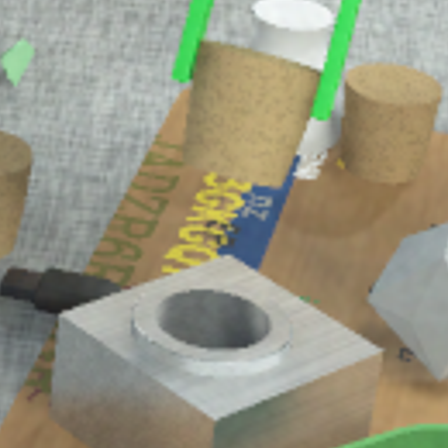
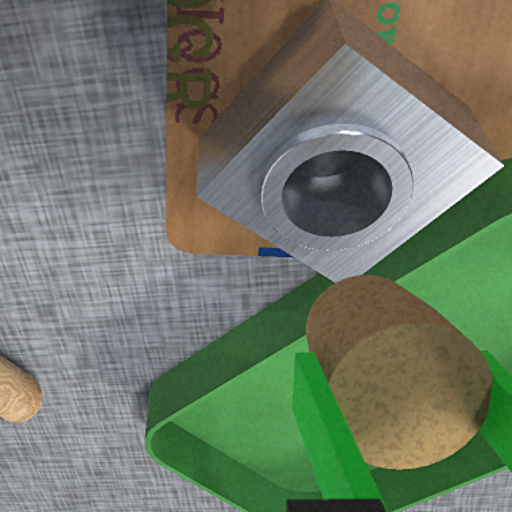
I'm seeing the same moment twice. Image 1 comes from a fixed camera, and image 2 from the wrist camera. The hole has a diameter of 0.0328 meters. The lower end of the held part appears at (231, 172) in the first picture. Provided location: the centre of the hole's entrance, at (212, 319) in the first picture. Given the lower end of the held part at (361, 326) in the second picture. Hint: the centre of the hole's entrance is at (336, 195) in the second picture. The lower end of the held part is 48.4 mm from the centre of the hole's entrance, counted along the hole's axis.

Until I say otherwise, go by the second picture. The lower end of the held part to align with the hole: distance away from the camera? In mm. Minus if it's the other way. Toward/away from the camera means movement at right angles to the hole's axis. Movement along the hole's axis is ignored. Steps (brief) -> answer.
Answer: The second picture: leading end at (361, 326), hole at (336, 195)
The first picture: leading end at (231, 172), hole at (212, 319)
Let g be the gap along the axis, d the offset away from the second picture's camera, and s the offset to the right in the second picture
s ≈ -1.2 mm
In the second picture it looks 33.4 mm out along the axis: 0.62 g + 0.79 d = 33.4
In the first picture it looks 39.6 mm out along the axis: 0.86 g - 0.49 d + 0.1 s = 39.6
Solving: g = 48.6 mm, d = 4.2 mm
Answer: -4.2
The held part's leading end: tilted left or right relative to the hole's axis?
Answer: left
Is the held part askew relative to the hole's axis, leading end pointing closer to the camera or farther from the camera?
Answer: farther
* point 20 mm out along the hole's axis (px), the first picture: (221, 257)
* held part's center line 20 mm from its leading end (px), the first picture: (251, 101)
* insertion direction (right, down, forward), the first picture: [-0.14, 0.89, 0.44]
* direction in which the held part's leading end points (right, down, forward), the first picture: [-0.26, 0.96, 0.10]
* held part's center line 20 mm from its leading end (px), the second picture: (388, 367)
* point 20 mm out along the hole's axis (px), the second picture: (346, 238)
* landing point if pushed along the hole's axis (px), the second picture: (334, 207)
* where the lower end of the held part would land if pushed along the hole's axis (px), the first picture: (210, 327)
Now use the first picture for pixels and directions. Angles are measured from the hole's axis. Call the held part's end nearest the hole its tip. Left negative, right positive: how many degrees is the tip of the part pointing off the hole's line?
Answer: -7°
